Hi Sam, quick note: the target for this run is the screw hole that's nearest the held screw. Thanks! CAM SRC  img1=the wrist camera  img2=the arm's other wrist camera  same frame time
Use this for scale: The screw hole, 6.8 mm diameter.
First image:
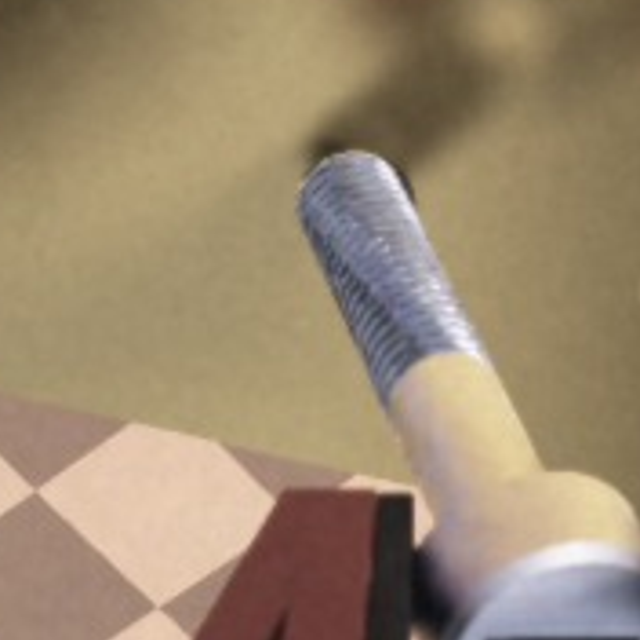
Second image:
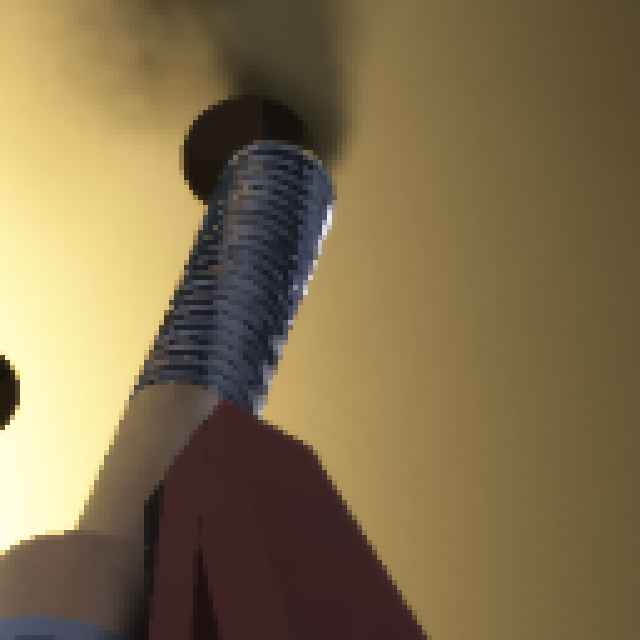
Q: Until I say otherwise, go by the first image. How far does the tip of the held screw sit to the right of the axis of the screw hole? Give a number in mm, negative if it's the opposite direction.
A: -1
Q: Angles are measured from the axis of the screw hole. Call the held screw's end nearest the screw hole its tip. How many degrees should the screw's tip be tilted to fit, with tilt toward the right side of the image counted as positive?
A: 19.3°
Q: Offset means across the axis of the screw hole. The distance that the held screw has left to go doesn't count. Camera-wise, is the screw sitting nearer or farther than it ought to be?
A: nearer
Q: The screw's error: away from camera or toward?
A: Toward the camera.
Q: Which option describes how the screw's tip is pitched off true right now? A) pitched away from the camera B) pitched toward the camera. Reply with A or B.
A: B
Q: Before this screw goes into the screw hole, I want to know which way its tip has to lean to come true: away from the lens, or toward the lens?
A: Away from the lens
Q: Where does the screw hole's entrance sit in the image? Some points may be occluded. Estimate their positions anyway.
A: (355, 204)
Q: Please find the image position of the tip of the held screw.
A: (346, 194)
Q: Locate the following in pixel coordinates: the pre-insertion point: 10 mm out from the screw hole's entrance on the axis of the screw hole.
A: (344, 292)
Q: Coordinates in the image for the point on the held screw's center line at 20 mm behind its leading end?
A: (451, 415)
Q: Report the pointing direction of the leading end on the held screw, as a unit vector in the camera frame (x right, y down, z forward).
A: [-0.31, -0.60, 0.73]
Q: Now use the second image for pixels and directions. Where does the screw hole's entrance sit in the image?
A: (247, 157)
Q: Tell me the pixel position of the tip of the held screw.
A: (280, 186)
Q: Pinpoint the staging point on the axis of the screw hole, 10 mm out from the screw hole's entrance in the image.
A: (256, 248)
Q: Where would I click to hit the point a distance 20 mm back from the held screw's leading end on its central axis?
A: (177, 450)
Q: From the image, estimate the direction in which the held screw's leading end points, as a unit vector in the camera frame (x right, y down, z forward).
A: [0.27, -0.67, 0.69]
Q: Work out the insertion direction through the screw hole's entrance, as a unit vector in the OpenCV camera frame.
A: [0.00, -0.53, 0.85]
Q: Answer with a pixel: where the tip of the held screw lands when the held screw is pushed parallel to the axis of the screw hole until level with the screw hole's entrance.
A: (278, 169)
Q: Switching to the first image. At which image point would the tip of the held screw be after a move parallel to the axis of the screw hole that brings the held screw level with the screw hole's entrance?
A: (348, 177)
